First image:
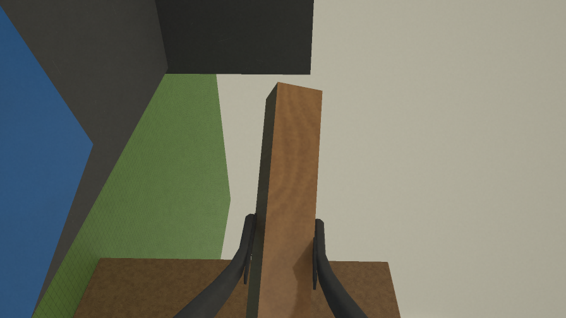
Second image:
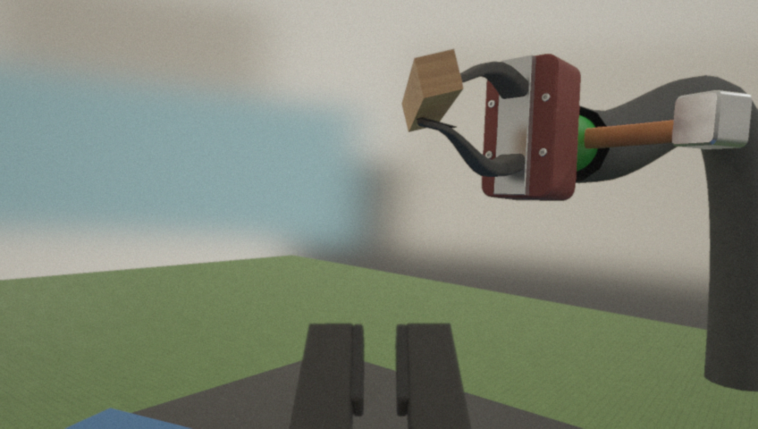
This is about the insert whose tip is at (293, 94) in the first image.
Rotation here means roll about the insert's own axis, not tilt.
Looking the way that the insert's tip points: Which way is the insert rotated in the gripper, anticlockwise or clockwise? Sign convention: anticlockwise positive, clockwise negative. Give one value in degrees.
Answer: -16
